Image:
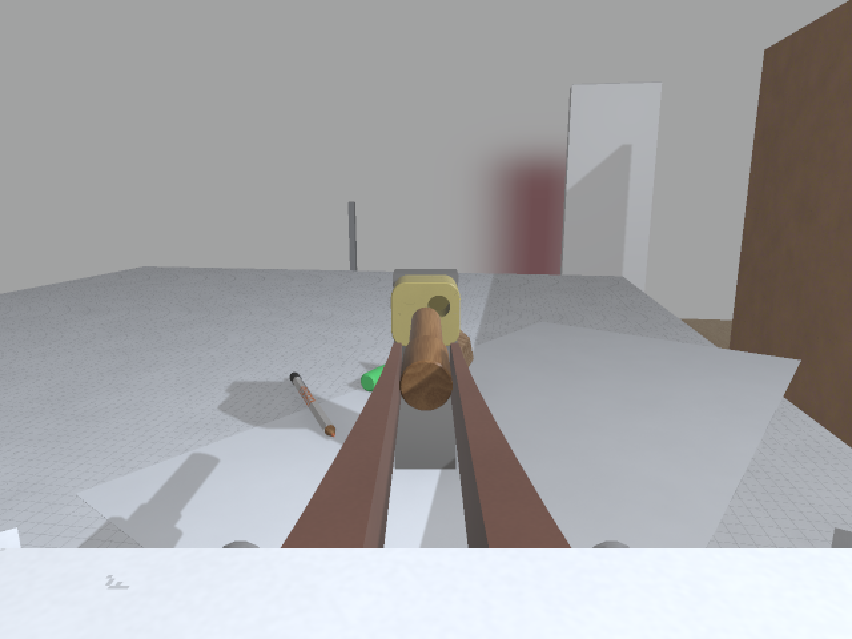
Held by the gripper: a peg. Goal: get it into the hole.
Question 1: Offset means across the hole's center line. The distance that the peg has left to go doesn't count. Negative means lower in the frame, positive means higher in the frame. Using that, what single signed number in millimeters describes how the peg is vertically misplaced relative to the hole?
+8 mm
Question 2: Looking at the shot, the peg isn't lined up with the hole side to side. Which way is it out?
Left
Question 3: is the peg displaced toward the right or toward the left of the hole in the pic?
toward the left
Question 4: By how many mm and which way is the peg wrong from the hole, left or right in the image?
7 mm left
